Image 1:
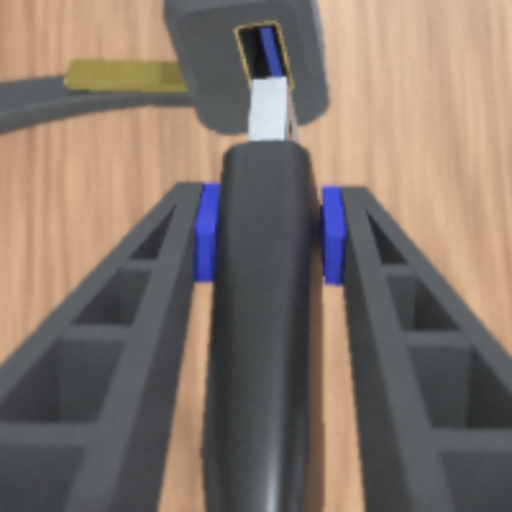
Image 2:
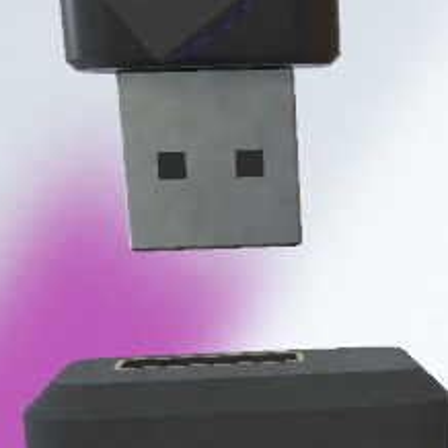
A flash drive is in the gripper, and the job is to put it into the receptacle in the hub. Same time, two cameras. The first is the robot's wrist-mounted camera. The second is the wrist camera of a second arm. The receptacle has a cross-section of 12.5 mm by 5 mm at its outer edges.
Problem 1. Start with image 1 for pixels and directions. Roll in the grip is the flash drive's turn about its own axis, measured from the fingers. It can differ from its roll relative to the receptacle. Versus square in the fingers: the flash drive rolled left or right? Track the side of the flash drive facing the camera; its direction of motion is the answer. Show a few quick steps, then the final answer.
Across its leading end, its midline runs from (258, 110) to (293, 107)
Square in the fingers, that would run from (258, 108) to (293, 109)
So it's rolled about 10° left
=> left
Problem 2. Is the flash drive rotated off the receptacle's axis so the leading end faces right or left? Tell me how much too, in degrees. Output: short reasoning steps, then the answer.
Leading end at (276, 109)
30 mm back along its center line: (269, 322)
If it were straight, that would be at (285, 321)
The difference has a component of 15.6 px left
At about 9.46 px/mm, that's 15.6 / 9.46 = 1.6 mm
Its rear end leans asin(1.6 / 30) = 3° that way, so its leading end points right
=> right, 3°
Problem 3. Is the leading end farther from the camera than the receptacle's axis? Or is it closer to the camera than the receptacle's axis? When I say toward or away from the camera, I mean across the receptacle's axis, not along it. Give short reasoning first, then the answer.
Image 1: leading end at (276, 109), receptacle at (265, 59)
Image 2: leading end at (217, 246), receptacle at (210, 360)
Let g be the gap along the axis, d the offset away from image 1's camera, and s the offset to the right in image 1
s ≈ 1.2 mm
In image 1 it looks 6.3 mm out along the axis: 0.72 g + 0.7 d = 6.3
In image 2 it looks 8.1 mm out along the axis: 0.99 g - 0.02 d + 0.11 s = 8.1
Solving: g = 8.1 mm, d = 0.7 mm
=> farther
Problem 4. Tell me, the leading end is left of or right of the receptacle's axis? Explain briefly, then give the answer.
Leading end at (276, 109), receptacle at (265, 59)
Gap along the axis ≈ 8.0 mm
Pushed straight in, it lands at (274, 63)
Its miss has a component of 8.9 px right
Scale that way ≈ 7.64 px/mm
Offset = 8.9 / 7.64 = 1.2 mm
=> right
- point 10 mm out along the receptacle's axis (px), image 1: (267, 117)
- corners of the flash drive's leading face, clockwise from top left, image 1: (250, 78), (287, 75), (299, 138), (265, 140)
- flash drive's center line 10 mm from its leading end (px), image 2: (207, 99)
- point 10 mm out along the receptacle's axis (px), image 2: (201, 218)
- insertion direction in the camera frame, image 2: [0.03, 0.97, 0.24]
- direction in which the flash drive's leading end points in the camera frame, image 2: [0.03, 0.96, 0.29]
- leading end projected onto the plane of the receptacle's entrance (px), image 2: (224, 358)
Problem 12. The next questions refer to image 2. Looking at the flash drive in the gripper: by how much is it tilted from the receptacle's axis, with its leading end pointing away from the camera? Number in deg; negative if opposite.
+3
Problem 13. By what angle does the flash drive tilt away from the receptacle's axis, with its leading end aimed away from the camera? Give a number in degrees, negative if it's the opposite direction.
+3
